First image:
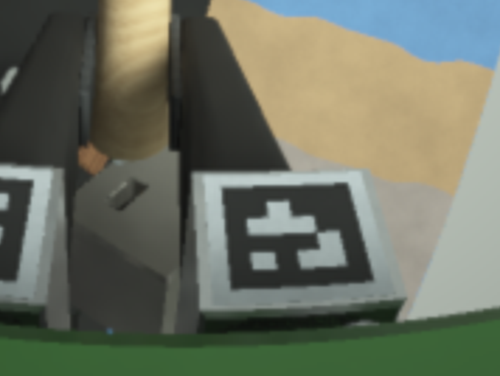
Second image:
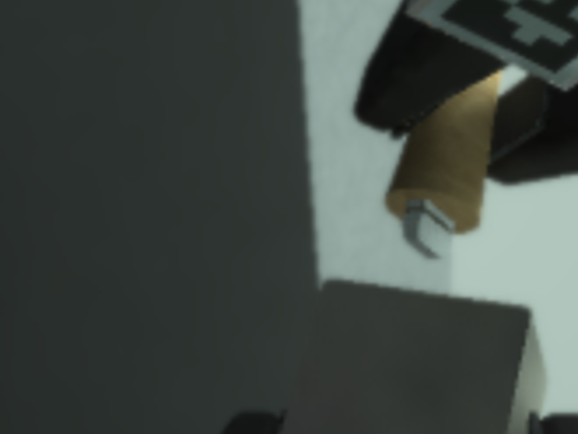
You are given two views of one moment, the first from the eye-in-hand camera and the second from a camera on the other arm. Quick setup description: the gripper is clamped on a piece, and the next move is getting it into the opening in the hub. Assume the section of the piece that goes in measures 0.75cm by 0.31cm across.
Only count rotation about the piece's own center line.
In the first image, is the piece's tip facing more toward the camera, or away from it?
Away
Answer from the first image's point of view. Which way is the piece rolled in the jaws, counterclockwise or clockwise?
Counterclockwise
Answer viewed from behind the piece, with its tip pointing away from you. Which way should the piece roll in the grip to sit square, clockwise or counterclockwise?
Clockwise
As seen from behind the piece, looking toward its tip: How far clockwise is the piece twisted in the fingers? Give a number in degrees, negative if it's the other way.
-30
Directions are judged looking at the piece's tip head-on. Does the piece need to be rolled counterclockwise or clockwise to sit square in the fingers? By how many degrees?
30° counterclockwise
